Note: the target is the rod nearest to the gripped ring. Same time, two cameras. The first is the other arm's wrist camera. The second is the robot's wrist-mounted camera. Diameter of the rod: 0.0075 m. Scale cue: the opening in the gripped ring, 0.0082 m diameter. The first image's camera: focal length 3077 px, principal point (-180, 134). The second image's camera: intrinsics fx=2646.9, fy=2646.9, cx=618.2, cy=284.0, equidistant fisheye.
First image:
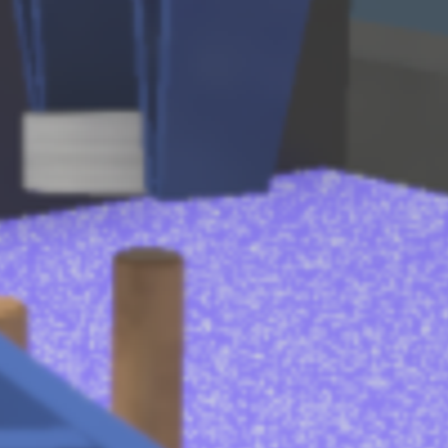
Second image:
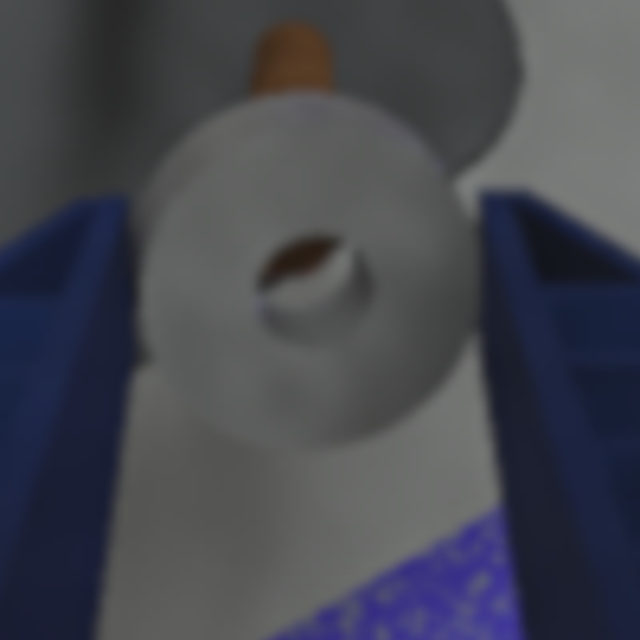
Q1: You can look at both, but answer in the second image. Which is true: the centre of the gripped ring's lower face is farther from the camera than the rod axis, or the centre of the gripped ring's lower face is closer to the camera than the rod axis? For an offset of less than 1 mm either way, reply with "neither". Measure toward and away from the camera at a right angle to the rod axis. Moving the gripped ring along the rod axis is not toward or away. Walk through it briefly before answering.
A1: The second image: leading end at (296, 253), rod at (289, 232)
The first image: leading end at (143, 190), rod at (149, 253)
Let g be the gap along the axis, d the offset away from the second image's camera, and s the offset to the right in the second image
s ≈ 0.5 mm
In the second image it looks 1.4 mm out along the axis: 0.29 g + 0.96 d = 1.4
In the first image it looks 6.4 mm out along the axis: 0.97 g + 0.09 d + 0.21 s = 6.4
Solving: g = 6.5 mm, d = -0.5 mm
Final answer: neither
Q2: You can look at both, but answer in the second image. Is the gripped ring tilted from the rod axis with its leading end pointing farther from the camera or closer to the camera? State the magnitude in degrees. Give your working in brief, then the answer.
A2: Leading end at (296, 253)
10 mm back along its center line: (320, 304)
If it were straight, that would be at (296, 298)
The difference has a component of 7.1 px farther from the camera
At about 14.1 px/mm, that's 7.1 / 14.1 = 0.5 mm
Its back end leans asin(0.5 / 10) = 3° that way, so its leading end points closer to the camera
Final answer: 3° closer
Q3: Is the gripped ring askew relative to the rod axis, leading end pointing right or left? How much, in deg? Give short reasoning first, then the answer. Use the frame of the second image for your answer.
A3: Leading end at (296, 253)
10 mm back along its center line: (320, 304)
If it were straight, that would be at (296, 298)
The difference has a component of 24.3 px right
At about 14.83 px/mm, that's 24.3 / 14.83 = 1.6 mm
Its back end leans asin(1.6 / 10) = 9° that way, so its leading end points left
Final answer: 9° left
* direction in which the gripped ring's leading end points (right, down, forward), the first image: [0.00, 1.00, 0.02]
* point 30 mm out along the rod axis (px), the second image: (287, 373)
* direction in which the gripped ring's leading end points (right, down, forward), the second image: [-0.27, -0.36, 0.89]
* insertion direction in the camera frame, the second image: [-0.11, -0.31, 0.94]
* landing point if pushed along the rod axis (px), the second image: (296, 226)
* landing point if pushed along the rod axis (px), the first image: (142, 252)
